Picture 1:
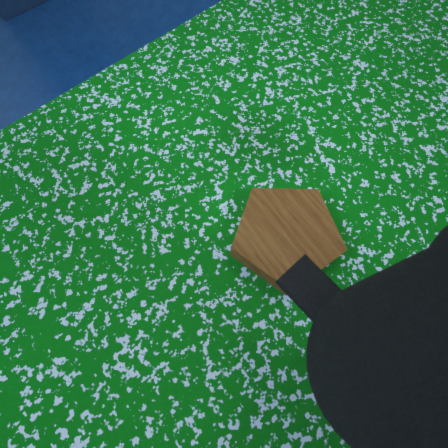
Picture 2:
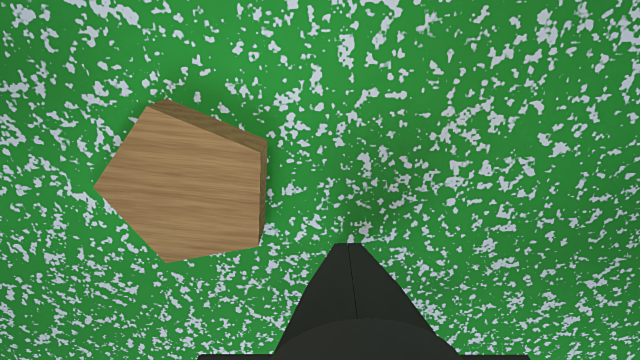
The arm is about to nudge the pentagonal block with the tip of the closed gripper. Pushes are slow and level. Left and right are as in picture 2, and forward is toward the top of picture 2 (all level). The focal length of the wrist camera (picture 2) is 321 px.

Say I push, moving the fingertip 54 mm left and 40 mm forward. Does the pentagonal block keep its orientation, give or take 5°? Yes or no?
No
